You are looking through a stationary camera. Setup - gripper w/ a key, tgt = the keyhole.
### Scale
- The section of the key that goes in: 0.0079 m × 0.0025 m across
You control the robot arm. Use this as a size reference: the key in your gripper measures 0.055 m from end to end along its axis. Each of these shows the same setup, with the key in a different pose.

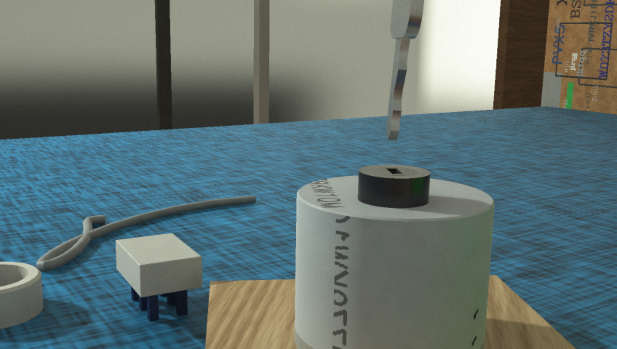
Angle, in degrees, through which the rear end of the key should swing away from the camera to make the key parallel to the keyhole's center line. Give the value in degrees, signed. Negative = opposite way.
-2.9
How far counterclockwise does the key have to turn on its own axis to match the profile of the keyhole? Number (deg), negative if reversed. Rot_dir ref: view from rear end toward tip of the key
1.7
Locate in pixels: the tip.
[391, 139]
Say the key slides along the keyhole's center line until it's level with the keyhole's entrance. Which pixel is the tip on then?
[390, 170]
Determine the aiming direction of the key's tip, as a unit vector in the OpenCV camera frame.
[-0.10, 0.98, 0.16]

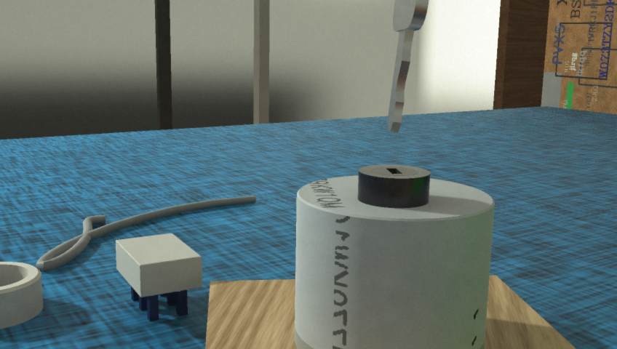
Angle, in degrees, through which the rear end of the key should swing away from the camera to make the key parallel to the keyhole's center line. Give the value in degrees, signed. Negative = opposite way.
-5.1
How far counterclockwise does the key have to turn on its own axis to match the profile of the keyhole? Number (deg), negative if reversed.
0.0
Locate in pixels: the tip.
[393, 131]
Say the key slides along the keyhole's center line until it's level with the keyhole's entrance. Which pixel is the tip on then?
[391, 170]
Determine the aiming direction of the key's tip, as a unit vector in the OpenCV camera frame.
[-0.12, 0.99, 0.12]

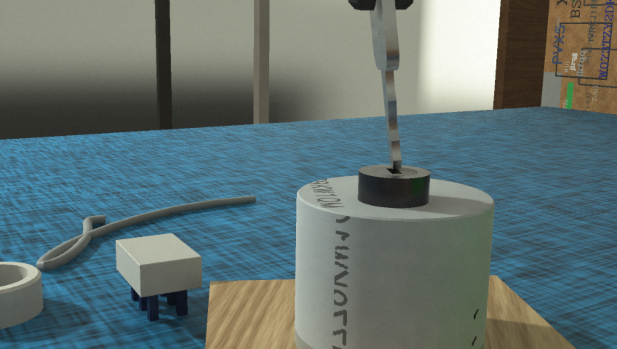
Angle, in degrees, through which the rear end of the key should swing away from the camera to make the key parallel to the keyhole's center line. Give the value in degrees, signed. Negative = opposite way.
1.1
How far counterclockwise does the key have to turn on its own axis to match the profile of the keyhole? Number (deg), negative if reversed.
3.5
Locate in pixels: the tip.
[396, 168]
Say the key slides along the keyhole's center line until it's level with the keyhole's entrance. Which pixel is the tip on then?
[396, 169]
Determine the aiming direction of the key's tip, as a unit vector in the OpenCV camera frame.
[0.11, 0.97, 0.20]

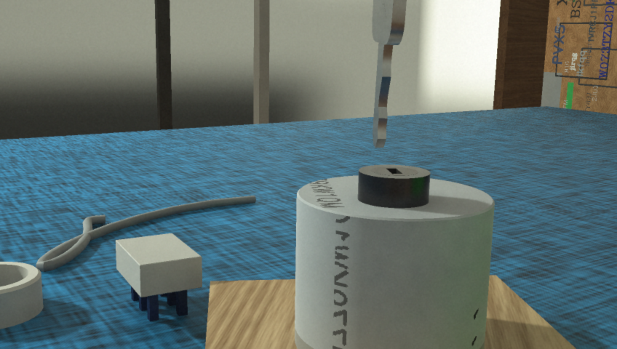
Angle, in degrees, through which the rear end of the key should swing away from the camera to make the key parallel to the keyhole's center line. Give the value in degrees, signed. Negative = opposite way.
2.5
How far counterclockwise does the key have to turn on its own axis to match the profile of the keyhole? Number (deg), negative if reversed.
0.0
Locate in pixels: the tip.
[378, 146]
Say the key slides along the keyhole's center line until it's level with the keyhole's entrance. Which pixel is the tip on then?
[377, 173]
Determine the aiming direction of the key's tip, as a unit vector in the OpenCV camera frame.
[-0.04, 0.97, 0.24]

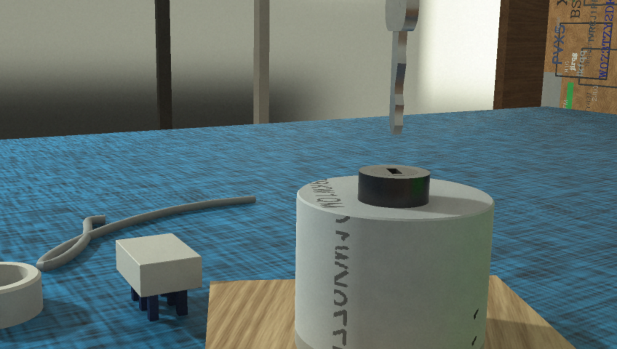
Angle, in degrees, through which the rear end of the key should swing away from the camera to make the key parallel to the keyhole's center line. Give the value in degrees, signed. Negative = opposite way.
0.0
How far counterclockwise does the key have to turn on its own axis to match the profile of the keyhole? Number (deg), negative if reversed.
0.0
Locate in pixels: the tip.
[395, 134]
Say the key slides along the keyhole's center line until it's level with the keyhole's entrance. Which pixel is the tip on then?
[394, 171]
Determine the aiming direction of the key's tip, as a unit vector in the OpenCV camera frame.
[-0.02, 0.98, 0.20]

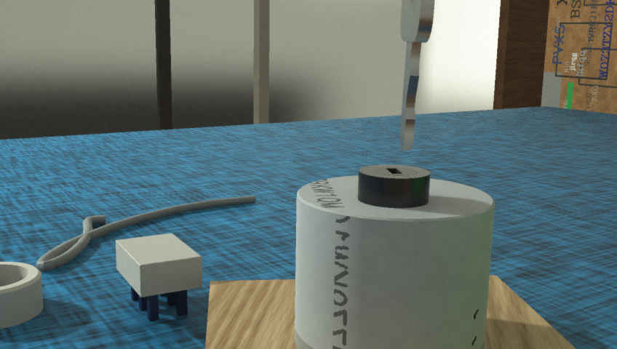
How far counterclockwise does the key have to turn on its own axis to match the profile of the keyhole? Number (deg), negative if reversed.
3.2
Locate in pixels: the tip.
[405, 149]
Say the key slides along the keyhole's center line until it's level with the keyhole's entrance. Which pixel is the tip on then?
[404, 178]
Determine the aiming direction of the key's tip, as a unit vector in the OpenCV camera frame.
[-0.05, 0.98, 0.20]

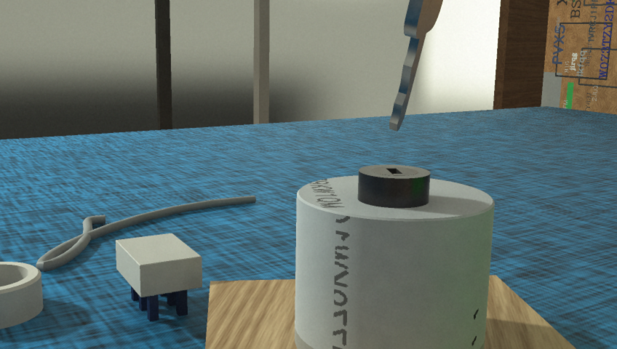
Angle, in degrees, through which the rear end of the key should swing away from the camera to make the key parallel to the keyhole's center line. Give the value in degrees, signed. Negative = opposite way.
14.2
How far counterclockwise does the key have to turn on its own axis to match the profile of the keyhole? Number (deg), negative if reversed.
28.3
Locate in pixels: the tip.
[394, 128]
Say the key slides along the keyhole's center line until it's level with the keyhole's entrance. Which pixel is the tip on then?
[392, 169]
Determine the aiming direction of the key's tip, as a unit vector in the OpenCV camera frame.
[-0.18, 0.88, 0.44]

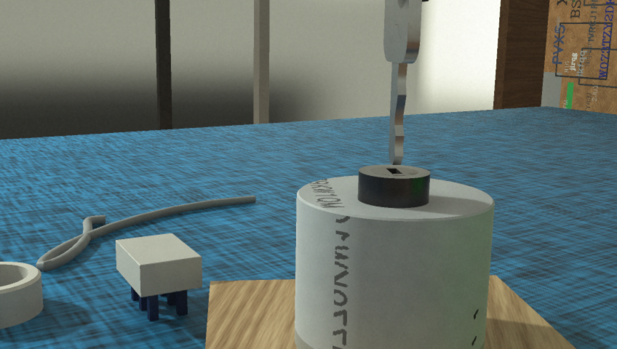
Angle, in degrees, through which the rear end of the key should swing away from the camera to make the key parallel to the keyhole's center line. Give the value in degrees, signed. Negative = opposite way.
-0.2
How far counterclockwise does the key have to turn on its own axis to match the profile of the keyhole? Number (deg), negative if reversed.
-1.7
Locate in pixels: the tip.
[395, 164]
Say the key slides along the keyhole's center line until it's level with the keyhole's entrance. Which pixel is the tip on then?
[395, 172]
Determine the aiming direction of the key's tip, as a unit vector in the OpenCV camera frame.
[-0.02, 0.98, 0.19]
